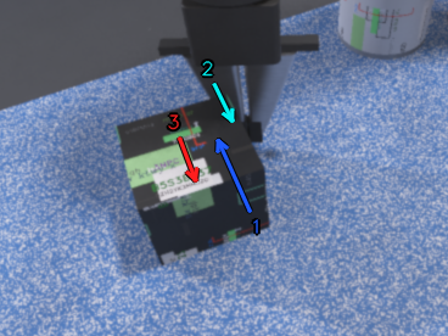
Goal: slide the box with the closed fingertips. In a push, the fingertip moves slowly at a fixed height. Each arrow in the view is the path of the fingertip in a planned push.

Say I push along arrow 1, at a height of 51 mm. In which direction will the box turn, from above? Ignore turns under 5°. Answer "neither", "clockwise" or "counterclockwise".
counterclockwise
